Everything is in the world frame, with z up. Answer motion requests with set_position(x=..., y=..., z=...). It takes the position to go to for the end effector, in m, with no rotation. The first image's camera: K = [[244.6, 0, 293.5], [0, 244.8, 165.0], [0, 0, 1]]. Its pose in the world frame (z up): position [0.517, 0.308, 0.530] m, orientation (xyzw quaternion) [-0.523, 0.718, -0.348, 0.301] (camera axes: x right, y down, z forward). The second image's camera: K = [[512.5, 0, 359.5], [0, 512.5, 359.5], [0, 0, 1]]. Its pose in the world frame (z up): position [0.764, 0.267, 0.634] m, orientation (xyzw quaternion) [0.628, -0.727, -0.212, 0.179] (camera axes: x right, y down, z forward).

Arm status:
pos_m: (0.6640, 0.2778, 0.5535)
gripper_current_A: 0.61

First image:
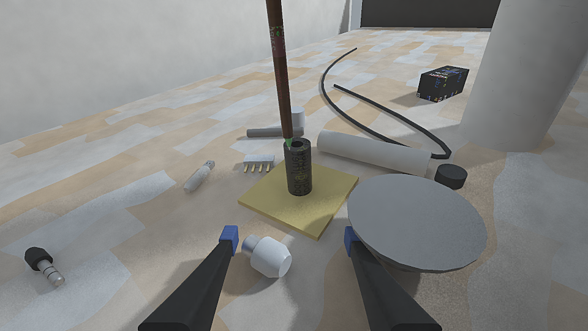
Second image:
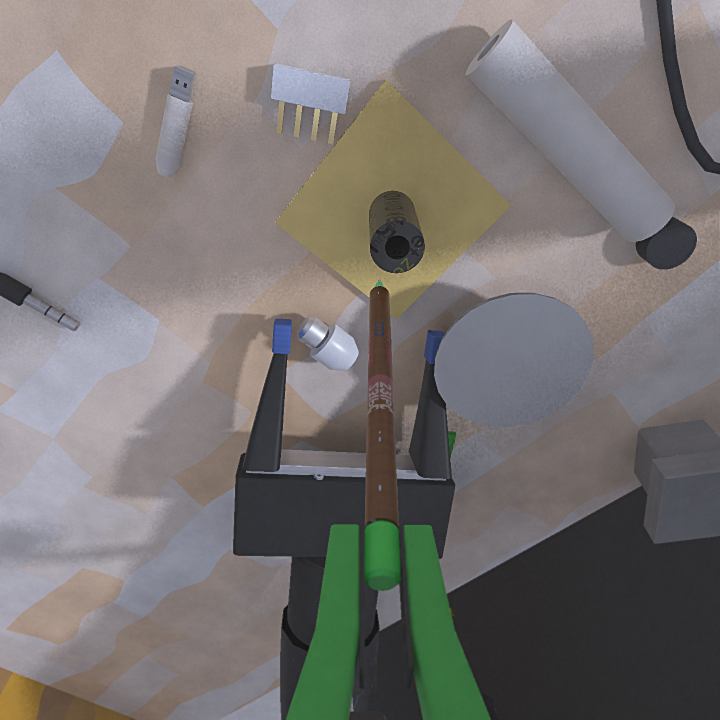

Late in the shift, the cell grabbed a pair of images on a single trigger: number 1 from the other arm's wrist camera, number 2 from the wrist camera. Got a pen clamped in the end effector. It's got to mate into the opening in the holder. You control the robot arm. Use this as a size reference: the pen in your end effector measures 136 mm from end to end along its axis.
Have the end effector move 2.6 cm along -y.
set_position(x=0.6640, y=0.2518, z=0.5535)
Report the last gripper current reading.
0.61 A
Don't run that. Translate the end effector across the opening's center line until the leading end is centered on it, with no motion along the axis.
set_position(x=0.6758, y=0.2686, z=0.5535)
